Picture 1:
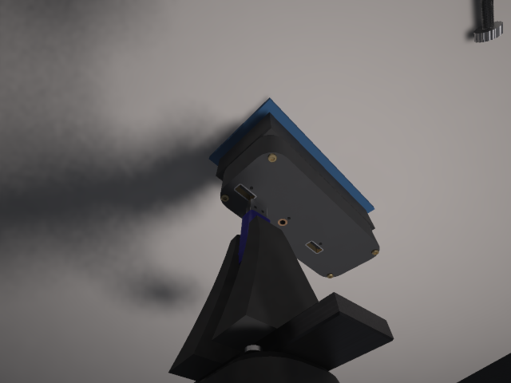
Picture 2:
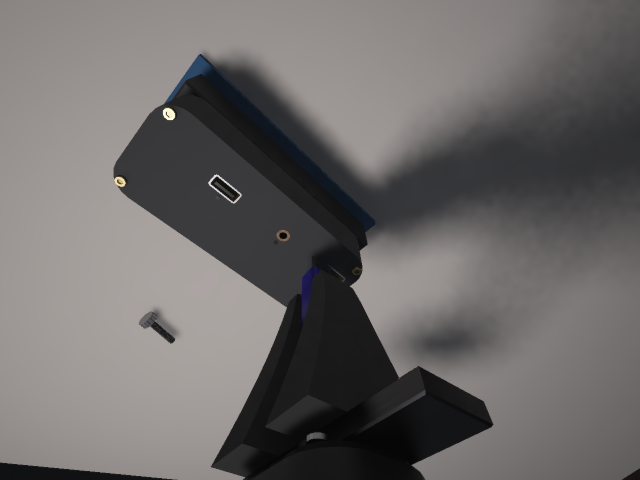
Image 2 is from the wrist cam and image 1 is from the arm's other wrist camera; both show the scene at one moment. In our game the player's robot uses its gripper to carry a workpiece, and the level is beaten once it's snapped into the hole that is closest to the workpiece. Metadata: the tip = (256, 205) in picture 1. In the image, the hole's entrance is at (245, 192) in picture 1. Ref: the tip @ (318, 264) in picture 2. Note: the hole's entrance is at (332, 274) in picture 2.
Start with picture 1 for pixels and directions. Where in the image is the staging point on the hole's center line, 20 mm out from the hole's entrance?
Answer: (243, 215)
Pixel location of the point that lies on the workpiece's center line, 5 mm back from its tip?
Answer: (256, 210)
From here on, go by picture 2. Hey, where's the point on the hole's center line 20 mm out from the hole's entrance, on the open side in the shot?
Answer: (333, 302)
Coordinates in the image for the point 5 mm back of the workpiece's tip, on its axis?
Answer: (318, 270)
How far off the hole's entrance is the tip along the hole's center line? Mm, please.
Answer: 1.5 mm
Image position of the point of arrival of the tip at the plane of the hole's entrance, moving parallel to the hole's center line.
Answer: (318, 262)
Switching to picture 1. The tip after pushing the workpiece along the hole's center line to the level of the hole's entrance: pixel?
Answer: (256, 203)
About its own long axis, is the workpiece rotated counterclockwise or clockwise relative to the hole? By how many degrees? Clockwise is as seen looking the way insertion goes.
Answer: 7° counterclockwise
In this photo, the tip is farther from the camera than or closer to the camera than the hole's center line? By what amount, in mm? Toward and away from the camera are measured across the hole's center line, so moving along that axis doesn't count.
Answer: 7.7 mm farther
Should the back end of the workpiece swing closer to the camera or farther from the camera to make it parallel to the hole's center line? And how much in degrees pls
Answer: 2° closer
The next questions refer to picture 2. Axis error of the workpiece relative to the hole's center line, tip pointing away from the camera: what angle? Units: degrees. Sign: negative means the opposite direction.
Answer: 2
